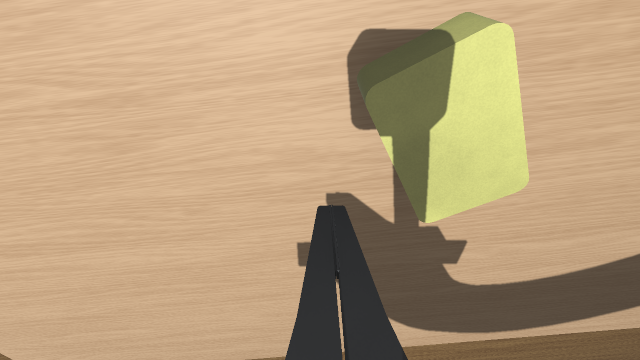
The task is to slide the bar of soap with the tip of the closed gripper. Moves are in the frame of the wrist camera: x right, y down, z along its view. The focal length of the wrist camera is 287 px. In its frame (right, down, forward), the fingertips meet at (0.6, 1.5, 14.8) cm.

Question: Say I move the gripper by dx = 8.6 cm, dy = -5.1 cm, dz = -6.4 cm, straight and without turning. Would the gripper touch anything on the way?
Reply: No.

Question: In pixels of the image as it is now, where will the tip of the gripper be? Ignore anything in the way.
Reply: (629, 58)

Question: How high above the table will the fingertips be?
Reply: 4.2 cm
